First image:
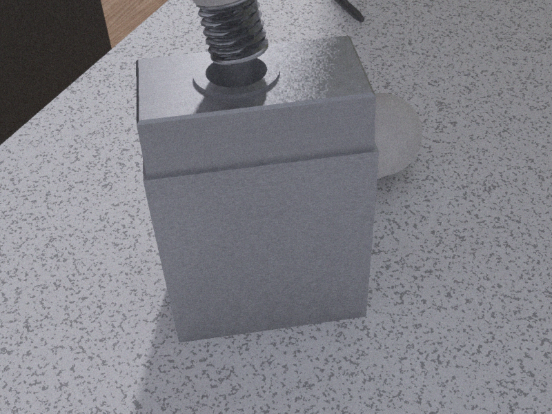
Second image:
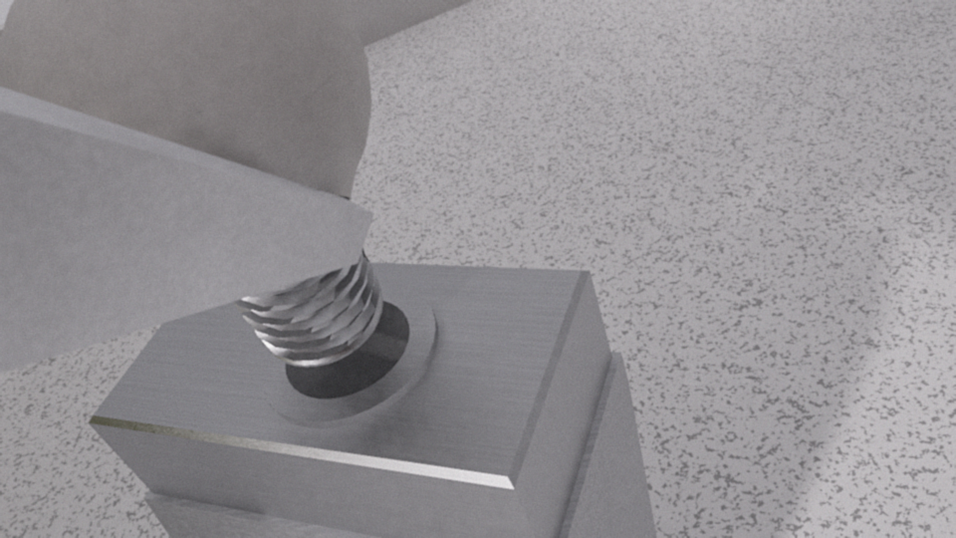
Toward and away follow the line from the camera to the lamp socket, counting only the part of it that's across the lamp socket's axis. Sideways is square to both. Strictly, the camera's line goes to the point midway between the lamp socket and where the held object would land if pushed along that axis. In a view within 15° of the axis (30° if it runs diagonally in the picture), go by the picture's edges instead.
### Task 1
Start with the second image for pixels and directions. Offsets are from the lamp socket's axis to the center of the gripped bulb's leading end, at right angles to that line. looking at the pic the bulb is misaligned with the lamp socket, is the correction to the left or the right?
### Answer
to the right
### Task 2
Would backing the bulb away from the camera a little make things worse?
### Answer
Yes
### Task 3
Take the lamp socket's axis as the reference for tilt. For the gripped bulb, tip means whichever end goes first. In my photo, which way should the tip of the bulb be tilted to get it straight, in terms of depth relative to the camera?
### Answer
Toward the camera
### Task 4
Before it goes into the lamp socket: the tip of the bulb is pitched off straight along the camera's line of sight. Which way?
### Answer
Away from the lens
